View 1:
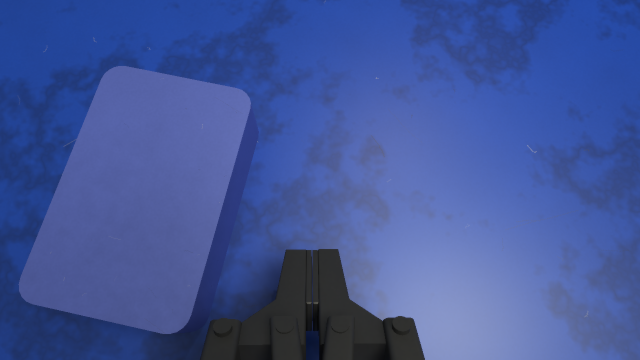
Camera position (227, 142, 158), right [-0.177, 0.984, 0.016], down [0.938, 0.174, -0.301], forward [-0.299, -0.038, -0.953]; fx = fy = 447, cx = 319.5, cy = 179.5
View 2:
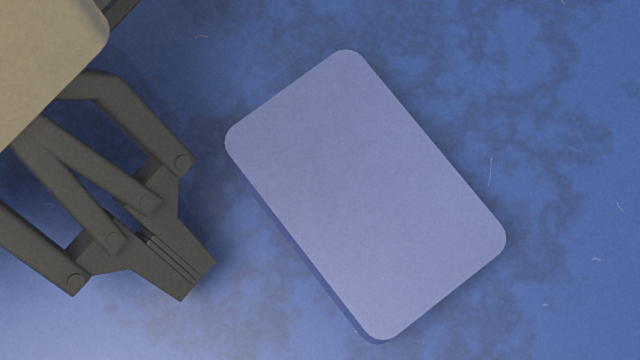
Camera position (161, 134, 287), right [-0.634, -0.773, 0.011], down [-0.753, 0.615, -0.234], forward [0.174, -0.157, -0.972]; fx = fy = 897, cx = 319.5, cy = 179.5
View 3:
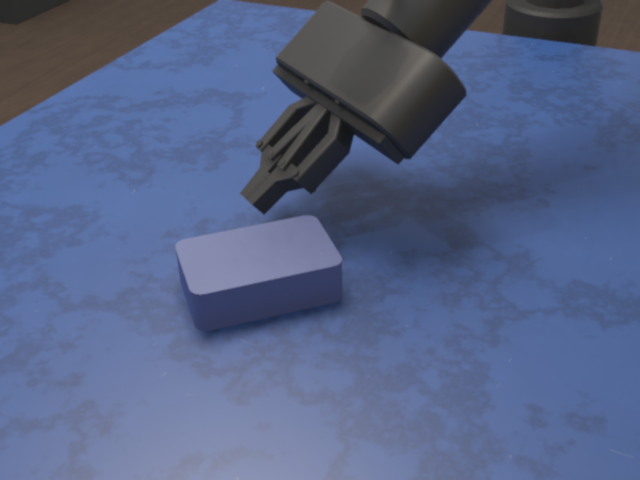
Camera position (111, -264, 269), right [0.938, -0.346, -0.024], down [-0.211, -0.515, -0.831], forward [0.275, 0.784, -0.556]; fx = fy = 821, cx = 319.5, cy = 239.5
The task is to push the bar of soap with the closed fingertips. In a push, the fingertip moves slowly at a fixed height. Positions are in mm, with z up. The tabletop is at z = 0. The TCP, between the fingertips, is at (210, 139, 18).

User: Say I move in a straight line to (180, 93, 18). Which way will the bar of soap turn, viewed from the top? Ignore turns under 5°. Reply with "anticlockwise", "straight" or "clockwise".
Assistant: anticlockwise

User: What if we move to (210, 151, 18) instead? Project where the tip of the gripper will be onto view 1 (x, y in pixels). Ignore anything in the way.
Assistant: (350, 270)

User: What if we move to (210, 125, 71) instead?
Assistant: (243, 218)

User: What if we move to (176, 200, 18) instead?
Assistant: (513, 193)

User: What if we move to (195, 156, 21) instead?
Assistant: (375, 221)
